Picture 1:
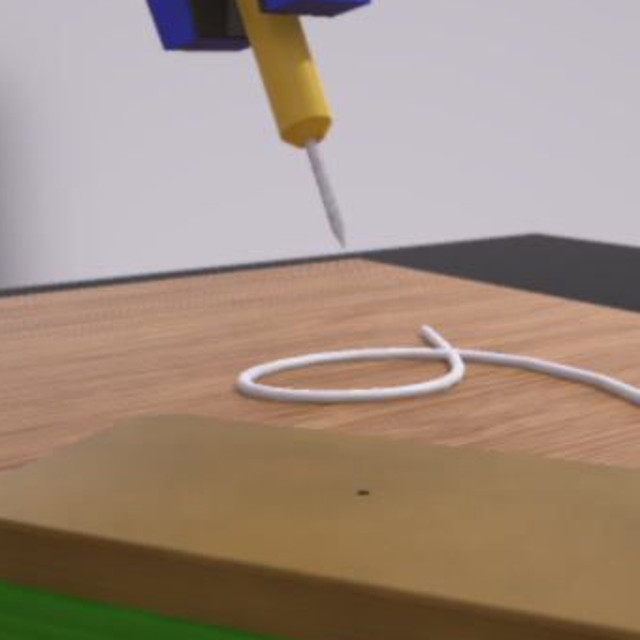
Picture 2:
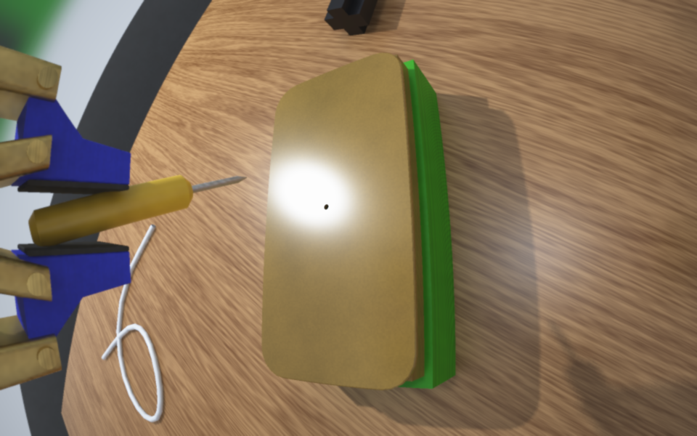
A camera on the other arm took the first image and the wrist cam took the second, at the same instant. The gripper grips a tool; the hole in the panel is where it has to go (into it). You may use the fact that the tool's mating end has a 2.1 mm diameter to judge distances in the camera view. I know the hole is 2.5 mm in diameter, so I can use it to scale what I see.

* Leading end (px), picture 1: x=344, y=247
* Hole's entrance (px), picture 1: x=363, y=492
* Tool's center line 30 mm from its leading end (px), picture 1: x=290, y=79
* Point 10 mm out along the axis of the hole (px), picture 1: x=363, y=440
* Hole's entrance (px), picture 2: x=326, y=206
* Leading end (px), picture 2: x=246, y=177
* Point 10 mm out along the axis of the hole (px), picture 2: x=310, y=199
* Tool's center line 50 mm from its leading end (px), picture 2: x=79, y=218
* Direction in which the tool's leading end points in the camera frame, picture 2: [0.66, -0.24, 0.71]
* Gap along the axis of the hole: 43.5 mm
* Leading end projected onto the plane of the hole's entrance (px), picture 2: x=329, y=213
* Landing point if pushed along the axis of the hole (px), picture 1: x=345, y=493

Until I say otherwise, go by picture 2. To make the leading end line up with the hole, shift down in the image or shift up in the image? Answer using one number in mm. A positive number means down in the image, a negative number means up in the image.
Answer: -1.8

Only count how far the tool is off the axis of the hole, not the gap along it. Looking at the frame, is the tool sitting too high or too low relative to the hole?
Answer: Too low

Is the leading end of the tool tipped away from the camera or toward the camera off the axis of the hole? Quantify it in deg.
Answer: Toward, 1°

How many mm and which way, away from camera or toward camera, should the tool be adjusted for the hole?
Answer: 2.6 mm away from the camera.

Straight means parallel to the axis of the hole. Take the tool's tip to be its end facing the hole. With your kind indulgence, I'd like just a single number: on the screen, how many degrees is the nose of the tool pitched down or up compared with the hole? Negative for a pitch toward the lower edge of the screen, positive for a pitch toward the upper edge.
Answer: +29°

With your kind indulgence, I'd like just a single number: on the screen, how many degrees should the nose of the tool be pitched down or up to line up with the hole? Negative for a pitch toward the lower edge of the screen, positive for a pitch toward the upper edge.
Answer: -29°

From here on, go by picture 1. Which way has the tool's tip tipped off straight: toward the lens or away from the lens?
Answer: Toward the lens, by 24°.

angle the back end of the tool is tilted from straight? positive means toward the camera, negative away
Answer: -24°
